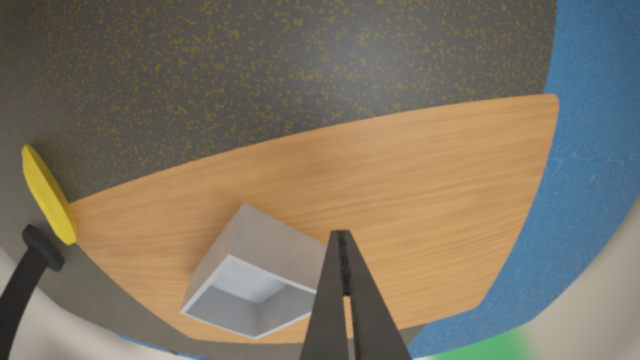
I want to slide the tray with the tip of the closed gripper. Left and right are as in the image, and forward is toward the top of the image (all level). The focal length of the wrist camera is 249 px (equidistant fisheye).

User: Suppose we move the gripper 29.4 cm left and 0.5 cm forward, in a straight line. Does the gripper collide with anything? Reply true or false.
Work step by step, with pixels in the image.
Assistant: Path of the gripper's tip: (339, 232) to (25, 207)
Height above the table: 3.3 cm to 3.3 cm
Nothing is in the way.
Answer: false
